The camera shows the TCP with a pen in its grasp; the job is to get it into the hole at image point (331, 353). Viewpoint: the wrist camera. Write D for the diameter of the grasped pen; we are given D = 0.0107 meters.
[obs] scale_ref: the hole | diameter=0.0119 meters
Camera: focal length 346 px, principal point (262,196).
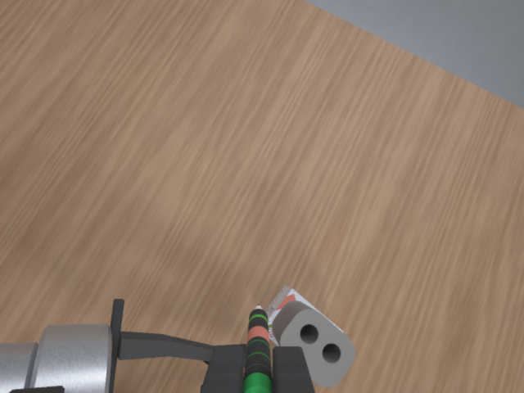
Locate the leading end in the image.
(258,304)
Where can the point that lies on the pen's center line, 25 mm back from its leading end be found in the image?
(258,317)
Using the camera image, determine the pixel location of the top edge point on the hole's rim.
(331,343)
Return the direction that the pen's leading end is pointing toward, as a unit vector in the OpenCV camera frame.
[-0.01, 0.02, 1.00]
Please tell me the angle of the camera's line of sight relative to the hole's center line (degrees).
19.4
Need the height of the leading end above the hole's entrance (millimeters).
0.3
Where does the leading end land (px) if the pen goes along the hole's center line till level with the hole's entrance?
(258,304)
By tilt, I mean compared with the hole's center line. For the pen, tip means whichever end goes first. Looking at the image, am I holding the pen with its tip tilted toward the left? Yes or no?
No
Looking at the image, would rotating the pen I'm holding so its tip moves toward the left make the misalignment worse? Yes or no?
No
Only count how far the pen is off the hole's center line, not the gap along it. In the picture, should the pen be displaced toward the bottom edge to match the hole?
Yes
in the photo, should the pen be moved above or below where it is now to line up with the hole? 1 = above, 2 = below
2
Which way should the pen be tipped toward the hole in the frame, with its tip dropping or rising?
dropping
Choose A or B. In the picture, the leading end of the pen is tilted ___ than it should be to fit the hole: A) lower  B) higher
B
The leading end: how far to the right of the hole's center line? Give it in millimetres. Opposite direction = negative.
-46.8
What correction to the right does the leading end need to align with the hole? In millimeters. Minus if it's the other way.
46.8
